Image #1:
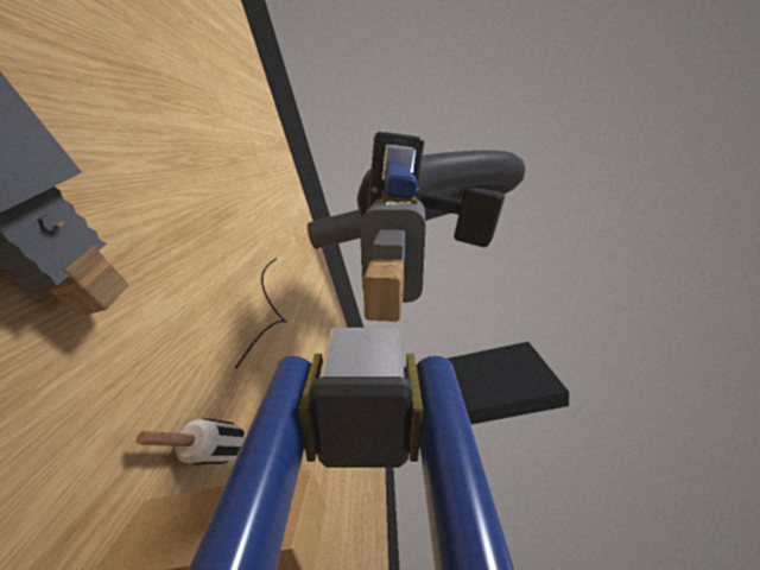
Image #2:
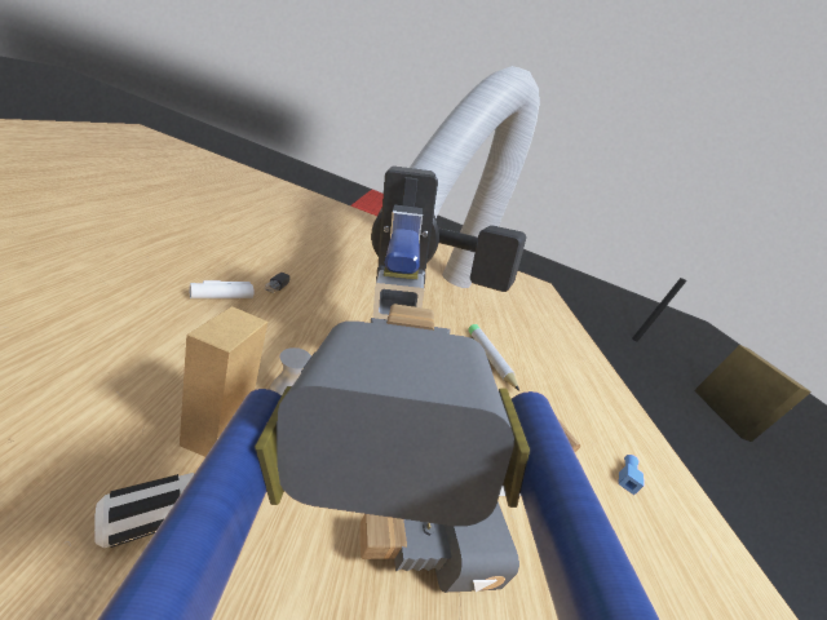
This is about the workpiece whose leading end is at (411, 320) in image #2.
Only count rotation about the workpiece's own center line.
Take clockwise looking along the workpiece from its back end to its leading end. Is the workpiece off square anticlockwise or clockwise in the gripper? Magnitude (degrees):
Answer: 7 degrees clockwise
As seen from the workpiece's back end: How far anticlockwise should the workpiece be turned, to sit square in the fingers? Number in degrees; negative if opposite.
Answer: 7
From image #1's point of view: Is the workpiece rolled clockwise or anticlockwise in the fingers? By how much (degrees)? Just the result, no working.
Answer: 7 degrees anticlockwise
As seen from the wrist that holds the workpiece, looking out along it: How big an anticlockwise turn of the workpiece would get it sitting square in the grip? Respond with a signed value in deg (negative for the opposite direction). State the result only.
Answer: 7
